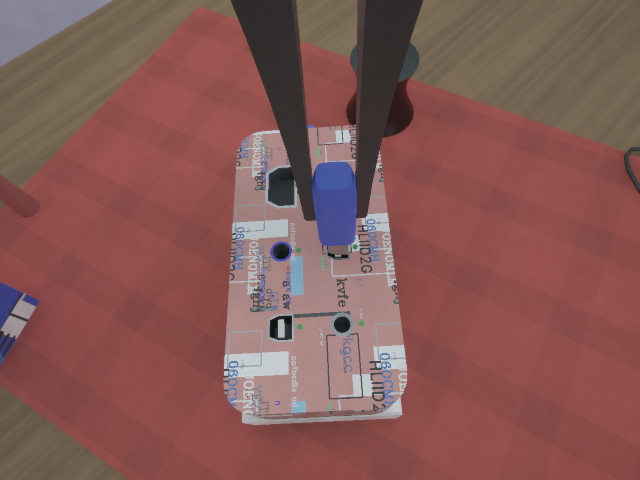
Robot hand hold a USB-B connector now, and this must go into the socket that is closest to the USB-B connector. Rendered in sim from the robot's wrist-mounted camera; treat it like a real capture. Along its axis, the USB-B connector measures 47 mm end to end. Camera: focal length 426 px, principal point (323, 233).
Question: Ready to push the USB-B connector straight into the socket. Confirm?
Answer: Yes. It's lined up and straight, so guide it straight in.
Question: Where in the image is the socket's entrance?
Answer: (337, 248)
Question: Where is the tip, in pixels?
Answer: (337, 245)
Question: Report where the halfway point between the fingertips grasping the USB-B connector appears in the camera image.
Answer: (335, 214)
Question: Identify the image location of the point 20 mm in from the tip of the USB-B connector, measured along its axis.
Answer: (336, 220)
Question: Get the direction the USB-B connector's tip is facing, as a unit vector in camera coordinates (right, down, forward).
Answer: [0.06, 0.44, 0.89]
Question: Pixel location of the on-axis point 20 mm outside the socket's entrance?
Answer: (336, 224)
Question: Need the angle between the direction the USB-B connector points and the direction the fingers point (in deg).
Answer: 8
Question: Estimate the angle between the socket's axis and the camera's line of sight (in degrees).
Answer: 24
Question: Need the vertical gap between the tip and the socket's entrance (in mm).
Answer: 2.3
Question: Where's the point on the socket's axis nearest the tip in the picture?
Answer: (337, 245)
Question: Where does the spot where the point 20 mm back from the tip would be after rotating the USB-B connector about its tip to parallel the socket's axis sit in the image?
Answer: (336, 220)
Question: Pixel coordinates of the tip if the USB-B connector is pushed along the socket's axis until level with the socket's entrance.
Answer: (337, 247)
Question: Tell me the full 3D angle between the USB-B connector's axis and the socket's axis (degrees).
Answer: 0
